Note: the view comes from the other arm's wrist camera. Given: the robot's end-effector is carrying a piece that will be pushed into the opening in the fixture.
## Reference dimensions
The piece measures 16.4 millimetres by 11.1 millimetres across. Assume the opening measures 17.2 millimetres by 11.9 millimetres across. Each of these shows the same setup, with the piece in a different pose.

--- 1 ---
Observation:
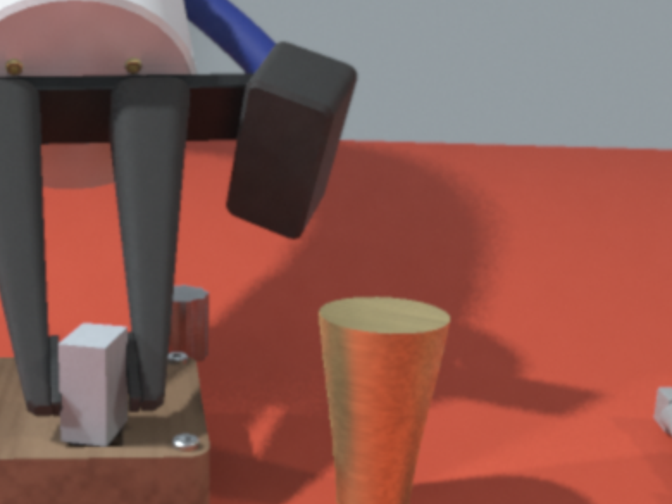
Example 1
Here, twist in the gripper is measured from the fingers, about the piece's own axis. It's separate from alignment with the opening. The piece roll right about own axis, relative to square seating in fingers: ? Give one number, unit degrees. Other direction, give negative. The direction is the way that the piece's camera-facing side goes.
-23

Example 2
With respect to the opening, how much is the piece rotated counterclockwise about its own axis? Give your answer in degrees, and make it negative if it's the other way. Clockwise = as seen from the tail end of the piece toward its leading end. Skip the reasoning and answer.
-17

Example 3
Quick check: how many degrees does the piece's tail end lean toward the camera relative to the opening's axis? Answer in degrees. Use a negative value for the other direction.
0

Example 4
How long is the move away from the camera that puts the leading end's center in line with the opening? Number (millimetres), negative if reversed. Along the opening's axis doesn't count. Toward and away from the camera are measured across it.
-0.1
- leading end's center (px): [95, 430]
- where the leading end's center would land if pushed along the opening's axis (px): [95, 431]
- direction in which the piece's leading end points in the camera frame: [0.00, 0.96, 0.27]
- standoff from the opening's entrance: 0.2 mm

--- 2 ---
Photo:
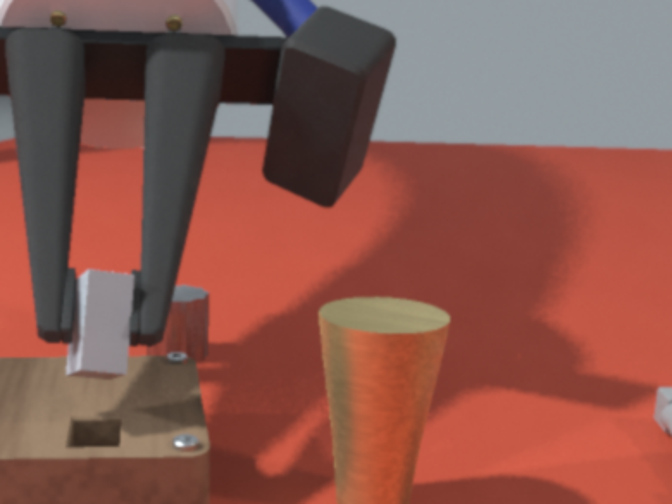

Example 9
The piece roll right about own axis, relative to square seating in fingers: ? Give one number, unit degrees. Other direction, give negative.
15

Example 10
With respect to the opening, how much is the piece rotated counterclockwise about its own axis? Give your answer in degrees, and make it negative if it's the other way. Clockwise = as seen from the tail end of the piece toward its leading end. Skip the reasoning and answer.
15

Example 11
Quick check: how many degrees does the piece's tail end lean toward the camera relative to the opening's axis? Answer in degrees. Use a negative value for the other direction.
-26

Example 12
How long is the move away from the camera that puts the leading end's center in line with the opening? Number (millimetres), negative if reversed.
-4.9
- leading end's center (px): [95, 375]
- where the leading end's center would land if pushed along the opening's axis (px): [96, 423]
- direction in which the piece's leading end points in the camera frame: [-0.07, 0.98, -0.18]
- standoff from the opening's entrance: 12.5 mm

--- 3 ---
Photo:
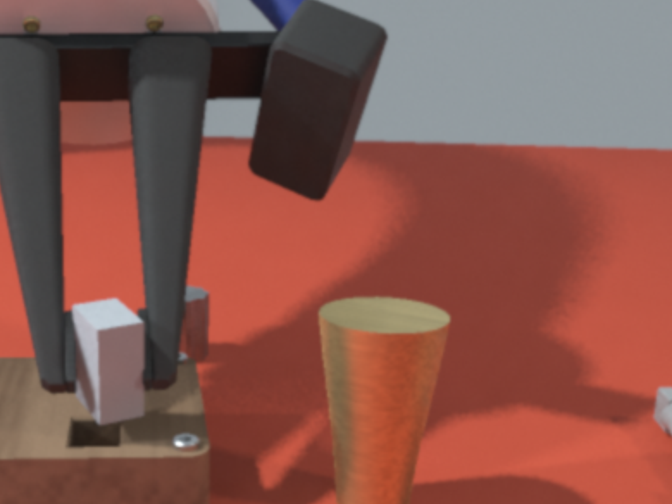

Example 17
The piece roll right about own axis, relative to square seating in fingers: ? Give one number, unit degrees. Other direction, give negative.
19

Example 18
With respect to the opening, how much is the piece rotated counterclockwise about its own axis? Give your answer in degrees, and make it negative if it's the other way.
23

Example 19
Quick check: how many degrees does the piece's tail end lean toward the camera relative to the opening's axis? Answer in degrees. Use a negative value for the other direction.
5

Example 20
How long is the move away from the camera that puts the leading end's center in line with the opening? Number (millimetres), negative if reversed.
-2.2
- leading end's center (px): [109, 405]
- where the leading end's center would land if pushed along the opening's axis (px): [109, 427]
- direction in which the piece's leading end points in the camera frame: [0.00, 0.93, 0.36]
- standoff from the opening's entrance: 5.5 mm

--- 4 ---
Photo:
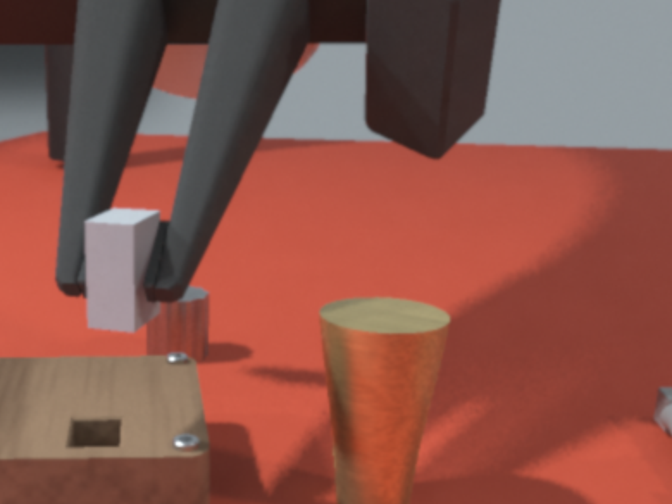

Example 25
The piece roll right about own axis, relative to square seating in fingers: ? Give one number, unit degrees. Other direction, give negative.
-6

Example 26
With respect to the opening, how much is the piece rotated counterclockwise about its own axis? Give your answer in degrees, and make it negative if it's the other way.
-21

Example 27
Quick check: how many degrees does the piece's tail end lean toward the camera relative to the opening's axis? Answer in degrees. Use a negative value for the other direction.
0

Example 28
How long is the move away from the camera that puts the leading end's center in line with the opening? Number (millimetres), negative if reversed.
5.0
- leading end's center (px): [124, 320]
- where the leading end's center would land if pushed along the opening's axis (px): [126, 438]
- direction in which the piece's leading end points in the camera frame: [0.01, 0.96, 0.27]
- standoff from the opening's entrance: 29.1 mm

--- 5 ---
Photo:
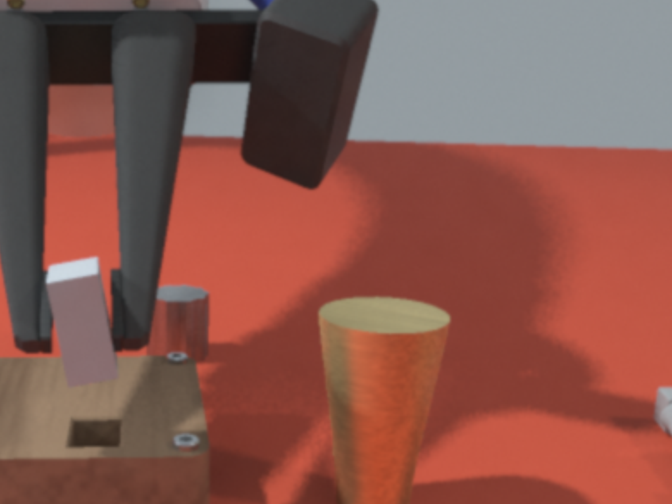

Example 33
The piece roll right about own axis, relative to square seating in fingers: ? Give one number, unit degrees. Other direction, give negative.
0

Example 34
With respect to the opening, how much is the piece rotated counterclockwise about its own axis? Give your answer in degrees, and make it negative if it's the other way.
3

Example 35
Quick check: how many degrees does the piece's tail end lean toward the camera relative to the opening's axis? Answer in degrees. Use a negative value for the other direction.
-1

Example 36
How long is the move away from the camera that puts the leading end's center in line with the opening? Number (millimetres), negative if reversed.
8.5
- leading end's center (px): [93, 370]
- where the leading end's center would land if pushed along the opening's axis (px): [95, 445]
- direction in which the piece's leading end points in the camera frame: [0.17, 0.95, 0.26]
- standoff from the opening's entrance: 18.4 mm
